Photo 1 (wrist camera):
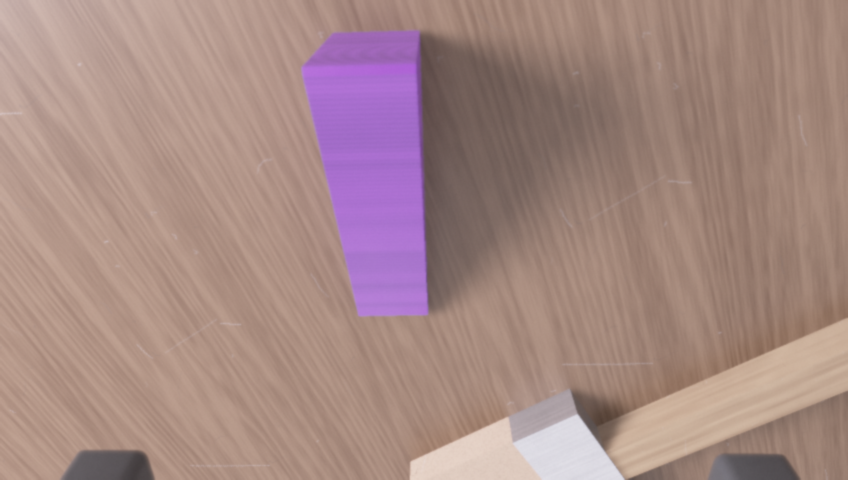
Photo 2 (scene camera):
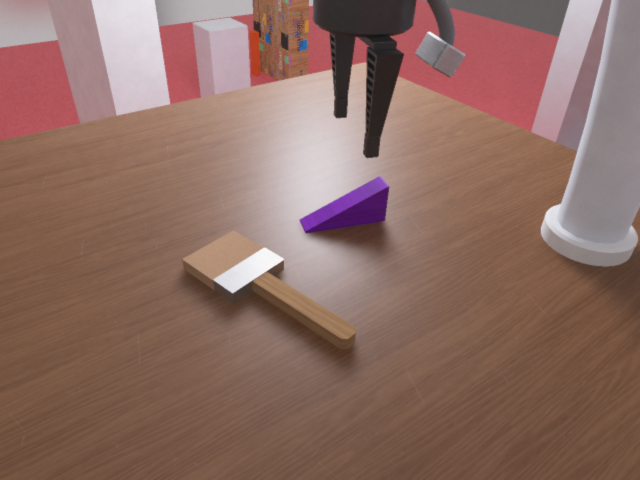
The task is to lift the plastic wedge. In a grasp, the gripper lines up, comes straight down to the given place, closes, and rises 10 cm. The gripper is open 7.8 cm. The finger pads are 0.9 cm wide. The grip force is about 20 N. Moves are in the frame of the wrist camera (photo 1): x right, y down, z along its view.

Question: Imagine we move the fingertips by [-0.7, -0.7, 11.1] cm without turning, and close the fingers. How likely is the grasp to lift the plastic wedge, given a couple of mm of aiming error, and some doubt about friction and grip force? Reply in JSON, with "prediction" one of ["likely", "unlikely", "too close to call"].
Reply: {"prediction": "unlikely"}

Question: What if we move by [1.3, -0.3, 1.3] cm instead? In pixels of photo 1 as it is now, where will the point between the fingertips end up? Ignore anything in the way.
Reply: [509, 429]

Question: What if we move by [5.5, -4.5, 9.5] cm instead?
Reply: [608, 203]
